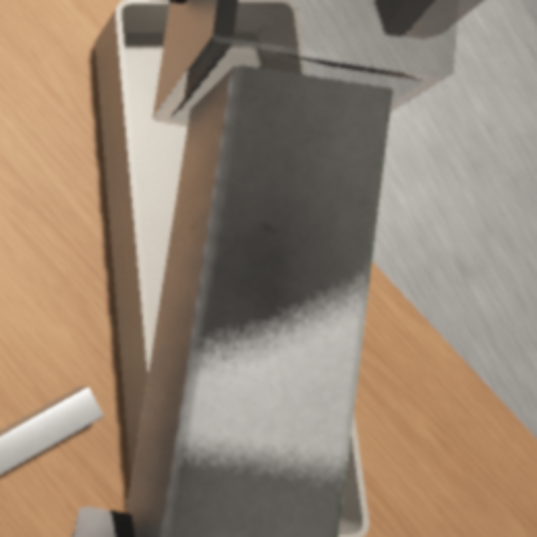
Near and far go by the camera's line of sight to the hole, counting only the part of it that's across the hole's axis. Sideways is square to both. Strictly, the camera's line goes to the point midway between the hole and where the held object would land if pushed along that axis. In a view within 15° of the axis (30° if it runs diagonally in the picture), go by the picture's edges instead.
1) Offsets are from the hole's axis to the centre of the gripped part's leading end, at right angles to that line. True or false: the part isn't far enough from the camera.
True
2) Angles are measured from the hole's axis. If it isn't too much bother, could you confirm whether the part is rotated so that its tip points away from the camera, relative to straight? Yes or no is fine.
No
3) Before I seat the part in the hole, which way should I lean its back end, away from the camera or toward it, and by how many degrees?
Toward the camera, by 4 degrees.
